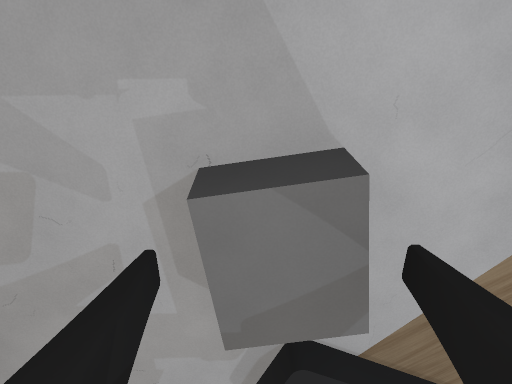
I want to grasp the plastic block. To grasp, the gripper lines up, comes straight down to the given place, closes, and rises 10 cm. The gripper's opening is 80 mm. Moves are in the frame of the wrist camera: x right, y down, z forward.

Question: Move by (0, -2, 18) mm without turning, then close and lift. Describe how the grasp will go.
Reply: It's held firmly, and lifts cleanly.

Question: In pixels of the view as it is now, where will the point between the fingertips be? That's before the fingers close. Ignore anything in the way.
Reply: (278, 249)

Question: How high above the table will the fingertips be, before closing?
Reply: 11 mm
